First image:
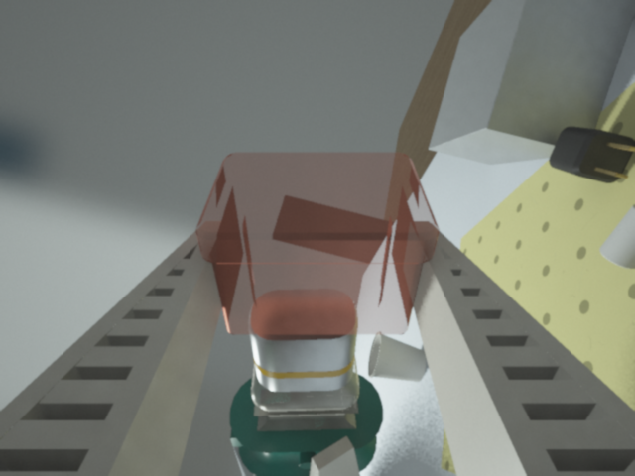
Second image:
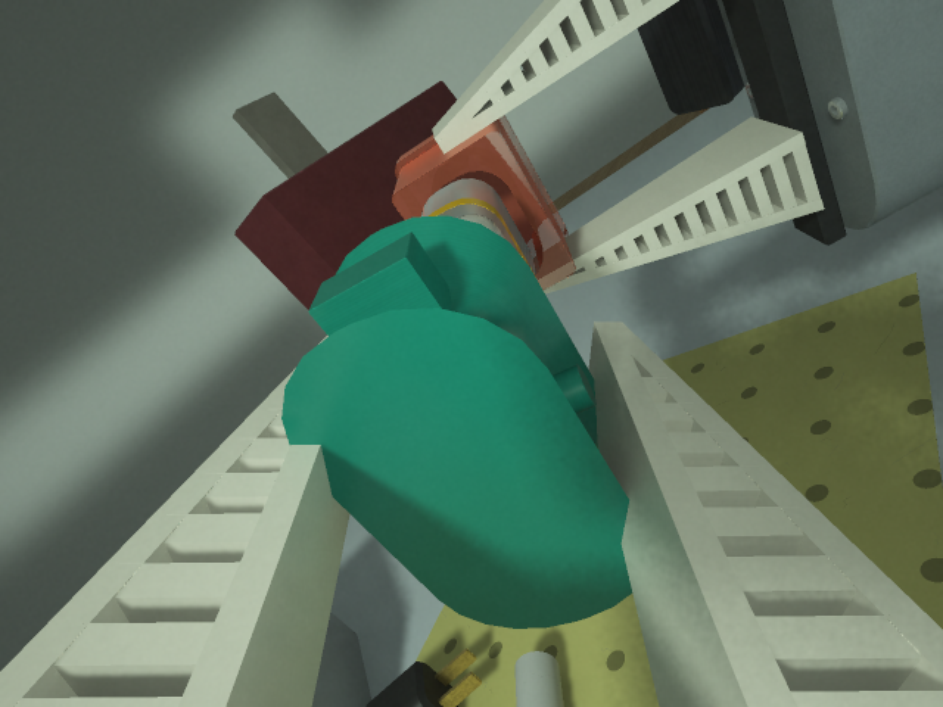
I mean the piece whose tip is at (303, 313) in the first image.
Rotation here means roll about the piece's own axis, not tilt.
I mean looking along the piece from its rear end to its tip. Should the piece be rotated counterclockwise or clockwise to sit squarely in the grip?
clockwise

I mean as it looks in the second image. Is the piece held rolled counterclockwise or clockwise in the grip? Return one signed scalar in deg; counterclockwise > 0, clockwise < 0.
29

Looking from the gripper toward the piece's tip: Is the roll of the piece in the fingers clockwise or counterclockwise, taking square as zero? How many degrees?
counterclockwise, 29°
